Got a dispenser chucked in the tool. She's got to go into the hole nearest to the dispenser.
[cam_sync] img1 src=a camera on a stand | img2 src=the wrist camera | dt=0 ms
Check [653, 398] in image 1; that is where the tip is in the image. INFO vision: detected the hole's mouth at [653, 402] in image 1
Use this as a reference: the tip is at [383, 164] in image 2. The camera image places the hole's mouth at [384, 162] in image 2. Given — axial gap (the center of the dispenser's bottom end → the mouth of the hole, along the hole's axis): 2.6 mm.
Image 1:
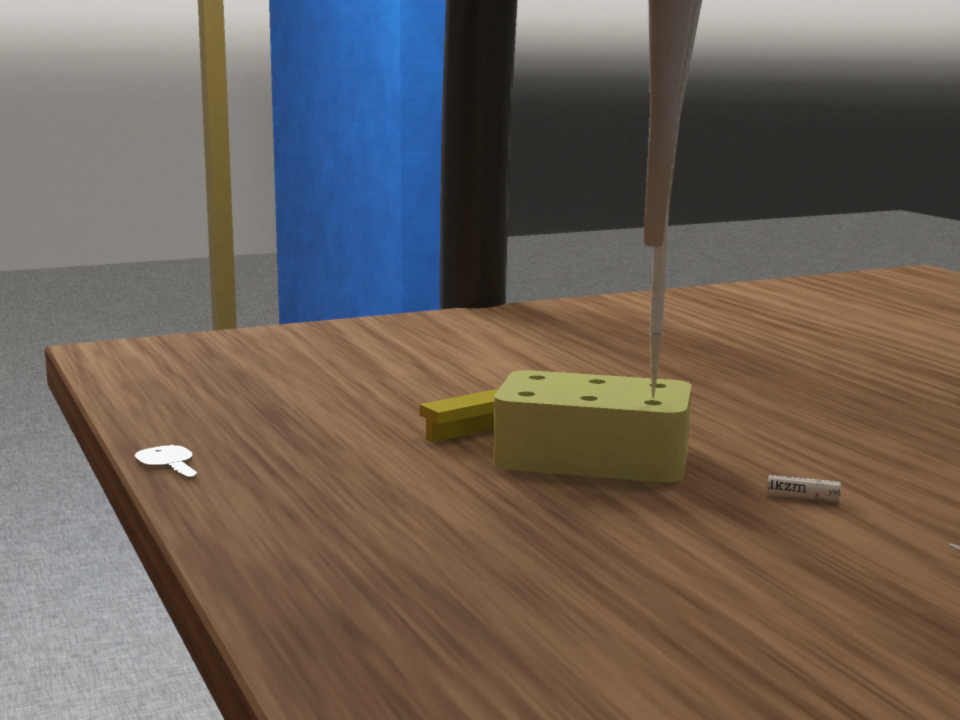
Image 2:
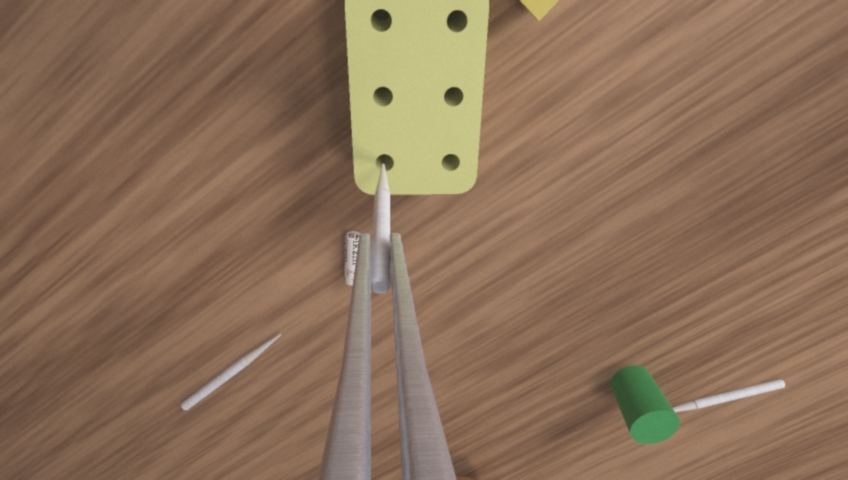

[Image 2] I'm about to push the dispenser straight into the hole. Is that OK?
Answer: Yes. It's lined up and straight, so guide it straight in.
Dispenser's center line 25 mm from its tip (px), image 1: [655, 349]
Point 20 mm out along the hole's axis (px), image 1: [654, 363]
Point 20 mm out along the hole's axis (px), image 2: [384, 180]
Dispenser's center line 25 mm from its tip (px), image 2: [382, 187]
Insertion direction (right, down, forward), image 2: [-0.05, -0.51, 0.86]
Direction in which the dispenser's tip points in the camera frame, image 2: [-0.06, -0.51, 0.86]
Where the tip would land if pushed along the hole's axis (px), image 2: [383, 162]
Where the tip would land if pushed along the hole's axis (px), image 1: [652, 403]
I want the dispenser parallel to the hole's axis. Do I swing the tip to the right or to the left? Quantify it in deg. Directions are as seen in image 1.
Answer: 0 degrees
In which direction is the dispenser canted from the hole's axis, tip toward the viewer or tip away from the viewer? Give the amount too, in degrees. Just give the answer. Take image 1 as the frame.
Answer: 0 degrees
